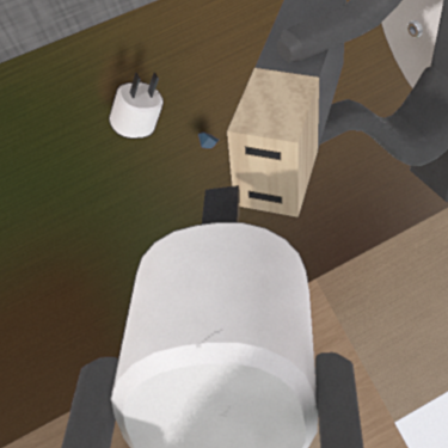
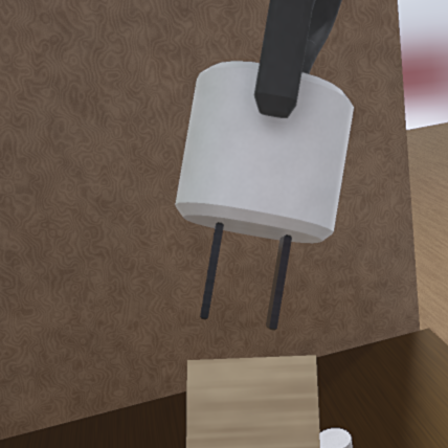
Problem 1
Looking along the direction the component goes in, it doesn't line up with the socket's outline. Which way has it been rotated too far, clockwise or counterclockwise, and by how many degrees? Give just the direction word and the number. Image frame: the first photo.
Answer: counterclockwise 8.7
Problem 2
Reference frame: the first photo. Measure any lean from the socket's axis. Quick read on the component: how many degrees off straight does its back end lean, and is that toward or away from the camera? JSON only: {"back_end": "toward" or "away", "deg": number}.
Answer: {"back_end": "toward", "deg": 15.3}
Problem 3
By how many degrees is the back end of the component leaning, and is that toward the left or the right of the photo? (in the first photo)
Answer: 11.5°, toward the right.
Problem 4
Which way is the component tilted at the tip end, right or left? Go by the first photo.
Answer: Left
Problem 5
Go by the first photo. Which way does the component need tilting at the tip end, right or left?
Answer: Right
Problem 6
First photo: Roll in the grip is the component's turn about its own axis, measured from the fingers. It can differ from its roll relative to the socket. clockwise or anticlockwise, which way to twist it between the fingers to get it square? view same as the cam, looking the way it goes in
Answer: clockwise
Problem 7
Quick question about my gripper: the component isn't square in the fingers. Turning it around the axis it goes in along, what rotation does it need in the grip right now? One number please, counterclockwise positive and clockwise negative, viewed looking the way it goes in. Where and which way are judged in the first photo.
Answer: -8.2°
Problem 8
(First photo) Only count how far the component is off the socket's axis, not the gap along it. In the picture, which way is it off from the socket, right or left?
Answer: left
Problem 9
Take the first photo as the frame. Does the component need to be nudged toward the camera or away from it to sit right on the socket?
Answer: Toward it
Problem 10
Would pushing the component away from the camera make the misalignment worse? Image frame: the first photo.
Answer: Yes
